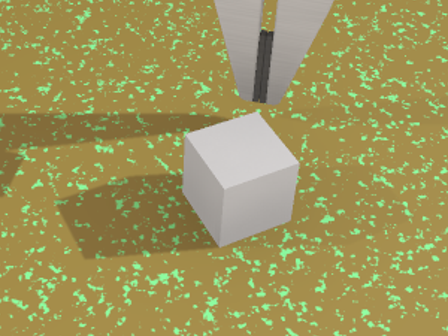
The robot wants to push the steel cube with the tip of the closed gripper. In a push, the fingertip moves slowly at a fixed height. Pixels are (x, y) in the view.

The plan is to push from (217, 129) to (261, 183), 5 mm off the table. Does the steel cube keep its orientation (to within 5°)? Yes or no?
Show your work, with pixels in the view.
In the view, it goes mostly down.
The center of mass is at (238, 178). Projected to the push's height, it's at (237, 195).
The push's line passes right of the center of mass.
Pushing down, right of the center of mass, turns it clockwise.
Answer: No
